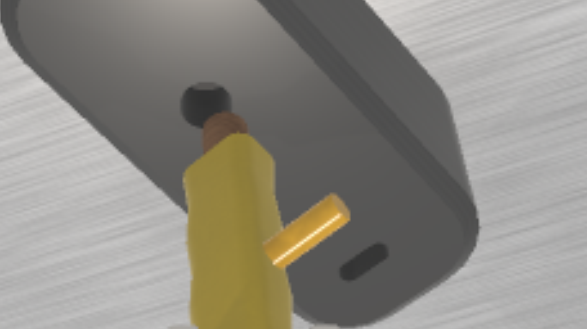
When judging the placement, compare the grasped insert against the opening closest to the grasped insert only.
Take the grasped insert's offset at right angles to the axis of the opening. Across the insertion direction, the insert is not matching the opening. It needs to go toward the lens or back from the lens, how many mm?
Toward the lens, 1.9 mm.

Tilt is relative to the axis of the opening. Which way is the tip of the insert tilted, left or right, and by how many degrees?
Left, 2 degrees

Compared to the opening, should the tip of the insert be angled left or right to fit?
Right.

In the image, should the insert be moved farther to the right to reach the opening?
No

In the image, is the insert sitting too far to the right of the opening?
Yes

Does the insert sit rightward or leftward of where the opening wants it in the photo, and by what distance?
Rightward, 1.8 mm
